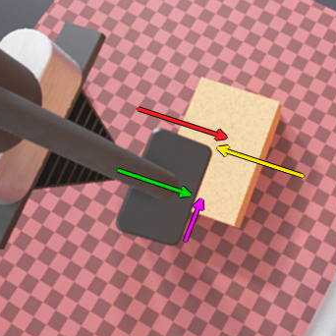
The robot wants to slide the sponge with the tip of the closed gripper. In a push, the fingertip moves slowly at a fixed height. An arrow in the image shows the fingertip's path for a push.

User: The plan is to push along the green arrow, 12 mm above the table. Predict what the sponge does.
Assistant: It slides, and turns counterclockwise by about 20° (seen from above).
